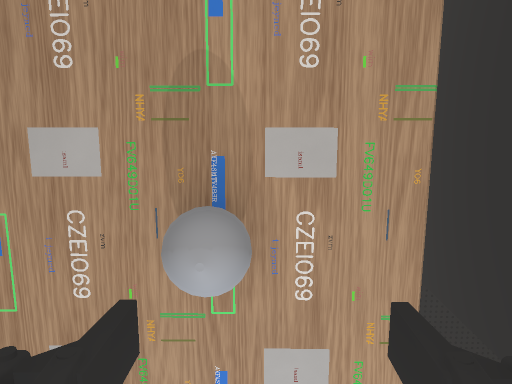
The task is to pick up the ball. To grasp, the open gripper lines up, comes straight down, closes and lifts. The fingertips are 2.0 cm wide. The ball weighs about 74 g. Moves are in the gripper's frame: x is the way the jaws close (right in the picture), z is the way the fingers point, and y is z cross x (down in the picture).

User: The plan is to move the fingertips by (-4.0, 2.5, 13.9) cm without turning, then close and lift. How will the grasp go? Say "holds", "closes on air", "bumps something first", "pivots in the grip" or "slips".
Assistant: holds
